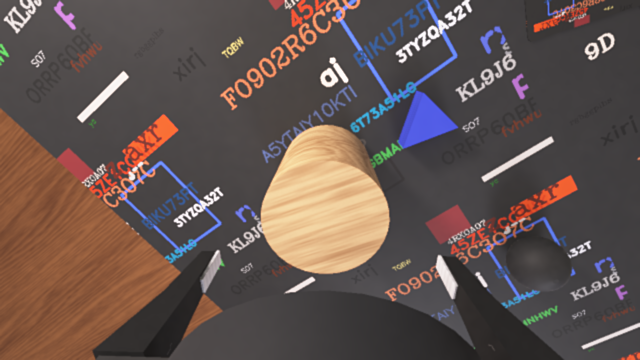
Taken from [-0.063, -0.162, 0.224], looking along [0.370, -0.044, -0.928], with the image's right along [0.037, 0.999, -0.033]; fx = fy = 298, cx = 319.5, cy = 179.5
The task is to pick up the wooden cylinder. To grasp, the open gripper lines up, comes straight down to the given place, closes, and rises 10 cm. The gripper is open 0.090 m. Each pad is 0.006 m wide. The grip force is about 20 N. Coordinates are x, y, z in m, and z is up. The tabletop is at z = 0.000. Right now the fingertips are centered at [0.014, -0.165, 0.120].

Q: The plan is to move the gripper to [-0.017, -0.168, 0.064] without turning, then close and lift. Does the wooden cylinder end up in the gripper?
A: No.
